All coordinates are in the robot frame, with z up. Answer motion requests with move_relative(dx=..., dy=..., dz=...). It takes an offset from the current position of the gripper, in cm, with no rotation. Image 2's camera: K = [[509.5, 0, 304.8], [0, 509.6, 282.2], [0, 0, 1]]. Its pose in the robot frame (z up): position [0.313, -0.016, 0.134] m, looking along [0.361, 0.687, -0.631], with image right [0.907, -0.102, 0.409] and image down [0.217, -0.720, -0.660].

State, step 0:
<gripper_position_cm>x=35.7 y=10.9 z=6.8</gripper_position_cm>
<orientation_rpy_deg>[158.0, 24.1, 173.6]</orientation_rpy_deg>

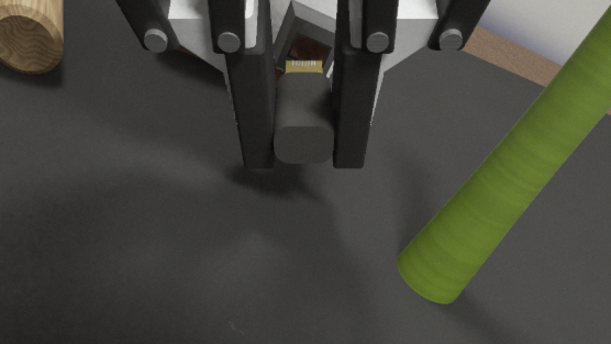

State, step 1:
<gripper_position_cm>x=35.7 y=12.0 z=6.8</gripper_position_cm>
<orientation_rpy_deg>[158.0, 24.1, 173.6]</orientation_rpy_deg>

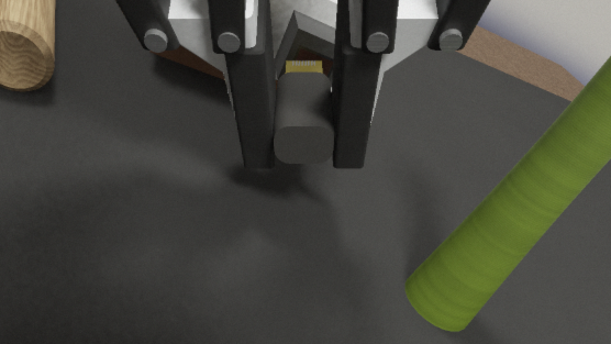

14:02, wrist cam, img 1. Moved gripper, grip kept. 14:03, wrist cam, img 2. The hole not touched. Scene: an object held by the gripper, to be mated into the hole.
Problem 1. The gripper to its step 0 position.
move_relative(dx=0.0, dy=-1.1, dz=0.0)
